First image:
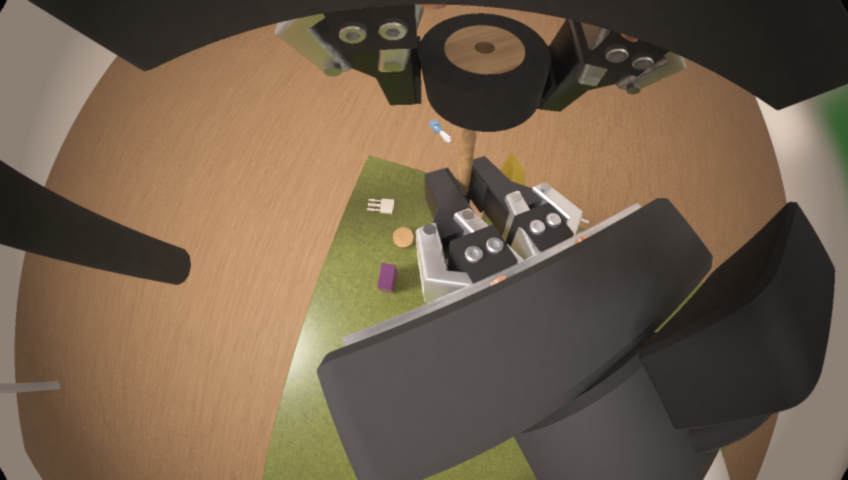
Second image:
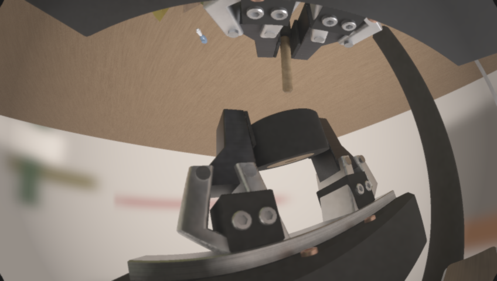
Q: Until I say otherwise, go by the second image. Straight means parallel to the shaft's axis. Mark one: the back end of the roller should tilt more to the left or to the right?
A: left
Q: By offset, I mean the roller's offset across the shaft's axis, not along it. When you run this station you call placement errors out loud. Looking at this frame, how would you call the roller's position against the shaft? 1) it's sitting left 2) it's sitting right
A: 1
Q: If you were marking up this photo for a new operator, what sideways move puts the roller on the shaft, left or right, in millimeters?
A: Right, 4.2 mm
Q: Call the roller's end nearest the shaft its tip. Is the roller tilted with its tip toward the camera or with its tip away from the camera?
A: It's tilted 11.6° with its tip away from the camera.
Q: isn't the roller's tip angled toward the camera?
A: no
